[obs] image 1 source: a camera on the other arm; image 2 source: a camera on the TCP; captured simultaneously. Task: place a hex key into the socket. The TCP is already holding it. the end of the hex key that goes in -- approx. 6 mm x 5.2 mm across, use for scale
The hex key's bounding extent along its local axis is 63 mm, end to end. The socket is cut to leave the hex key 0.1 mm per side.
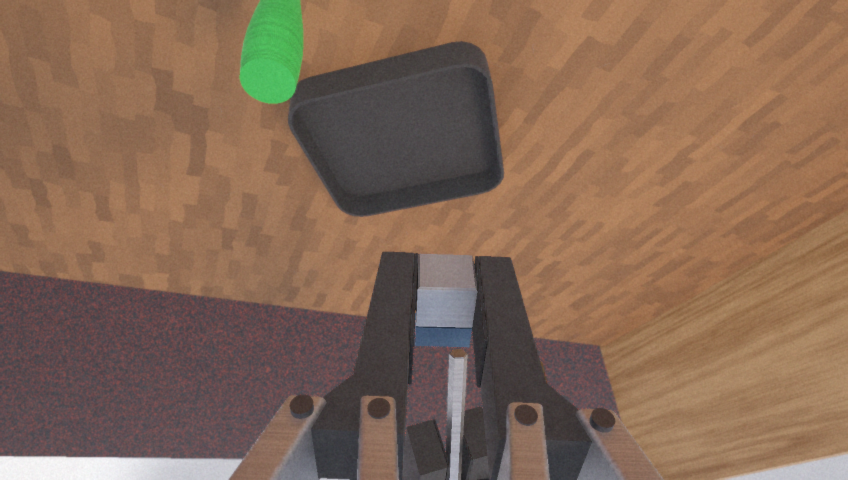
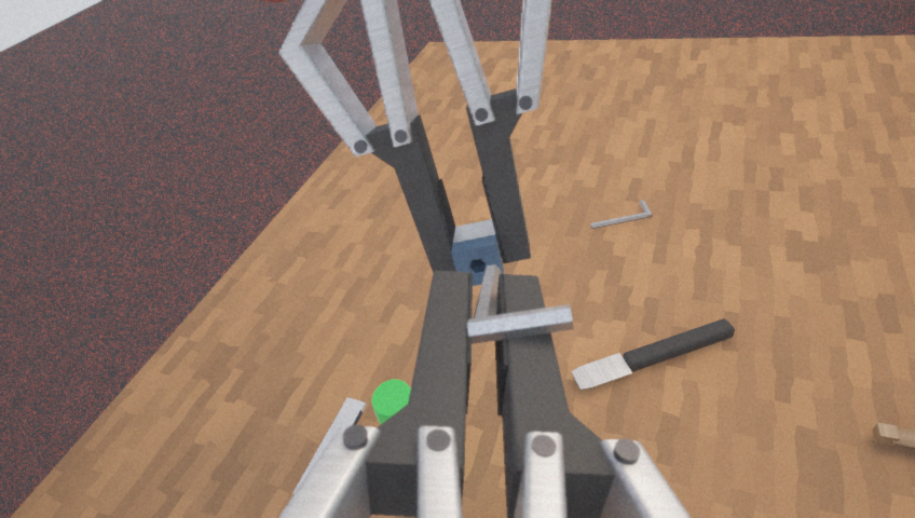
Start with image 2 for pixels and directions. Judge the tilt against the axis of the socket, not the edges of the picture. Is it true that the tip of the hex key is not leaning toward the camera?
Yes
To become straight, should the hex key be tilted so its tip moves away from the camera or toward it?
It should be tilted so its tip moves toward the camera.
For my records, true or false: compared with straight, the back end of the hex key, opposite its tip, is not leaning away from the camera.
True
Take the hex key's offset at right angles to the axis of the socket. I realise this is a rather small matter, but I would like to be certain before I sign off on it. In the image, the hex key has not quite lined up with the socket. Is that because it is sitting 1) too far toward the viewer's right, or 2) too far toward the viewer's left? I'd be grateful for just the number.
1
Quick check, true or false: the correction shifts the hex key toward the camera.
False
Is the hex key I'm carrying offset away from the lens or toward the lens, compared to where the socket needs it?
It's offset toward the lens.
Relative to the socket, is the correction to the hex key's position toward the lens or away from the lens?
Away from the lens
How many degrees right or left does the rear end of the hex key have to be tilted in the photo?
3° right.
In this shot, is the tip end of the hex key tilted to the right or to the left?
It's tilted to the right.
